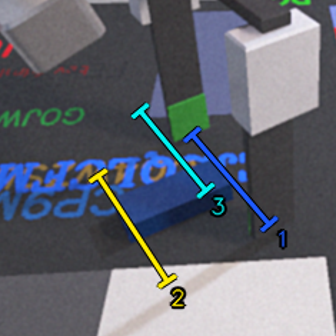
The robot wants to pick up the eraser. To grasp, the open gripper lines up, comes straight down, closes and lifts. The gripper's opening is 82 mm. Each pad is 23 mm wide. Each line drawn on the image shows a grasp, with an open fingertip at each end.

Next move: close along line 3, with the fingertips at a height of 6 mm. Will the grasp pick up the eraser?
No.
